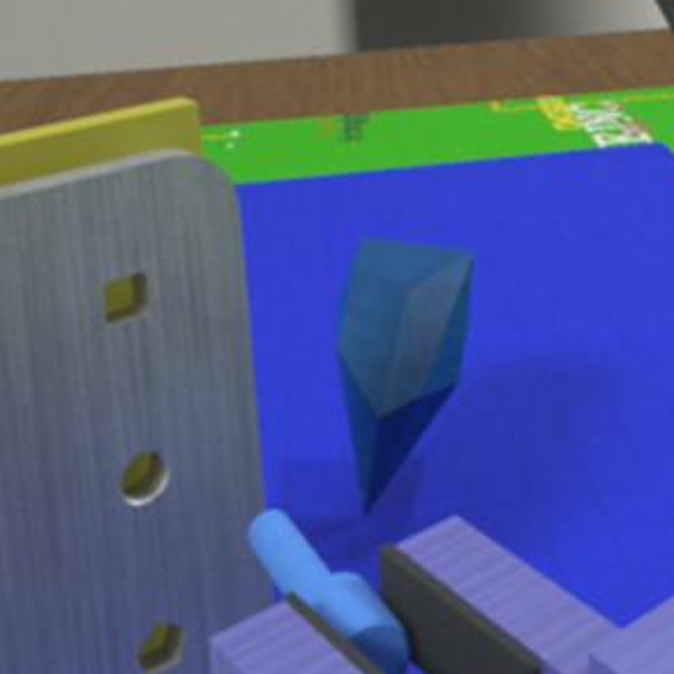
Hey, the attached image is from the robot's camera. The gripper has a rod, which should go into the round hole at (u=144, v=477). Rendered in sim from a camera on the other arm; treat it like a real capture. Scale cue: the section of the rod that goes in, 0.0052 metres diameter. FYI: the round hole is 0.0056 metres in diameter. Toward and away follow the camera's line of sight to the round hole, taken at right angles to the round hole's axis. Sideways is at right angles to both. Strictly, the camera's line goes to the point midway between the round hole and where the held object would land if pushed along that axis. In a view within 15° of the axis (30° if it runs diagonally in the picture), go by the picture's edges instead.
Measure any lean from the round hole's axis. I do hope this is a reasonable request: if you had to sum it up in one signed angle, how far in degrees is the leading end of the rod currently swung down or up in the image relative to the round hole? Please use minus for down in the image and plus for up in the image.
+9°
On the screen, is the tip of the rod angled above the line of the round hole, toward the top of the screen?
Yes
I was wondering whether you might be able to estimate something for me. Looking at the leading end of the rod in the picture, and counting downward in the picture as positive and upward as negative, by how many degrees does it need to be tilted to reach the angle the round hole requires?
+9°
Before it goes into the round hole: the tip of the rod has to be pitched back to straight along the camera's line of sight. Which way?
Toward the lens
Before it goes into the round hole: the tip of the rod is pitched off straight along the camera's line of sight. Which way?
Away from the lens
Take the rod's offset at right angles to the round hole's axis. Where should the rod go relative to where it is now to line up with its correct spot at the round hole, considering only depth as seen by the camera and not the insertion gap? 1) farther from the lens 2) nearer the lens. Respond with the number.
2
